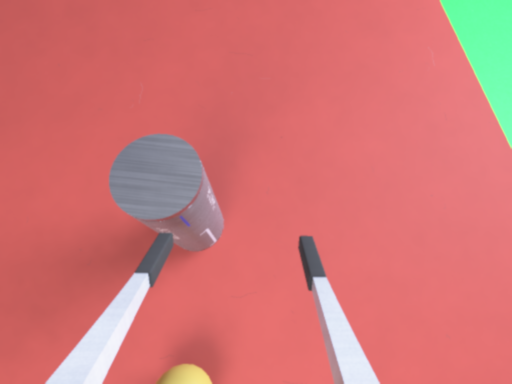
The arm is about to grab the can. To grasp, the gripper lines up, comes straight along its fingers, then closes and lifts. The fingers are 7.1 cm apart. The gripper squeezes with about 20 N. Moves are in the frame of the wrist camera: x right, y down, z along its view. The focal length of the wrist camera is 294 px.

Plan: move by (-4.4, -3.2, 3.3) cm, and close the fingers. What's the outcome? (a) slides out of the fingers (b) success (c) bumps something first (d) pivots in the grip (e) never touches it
b
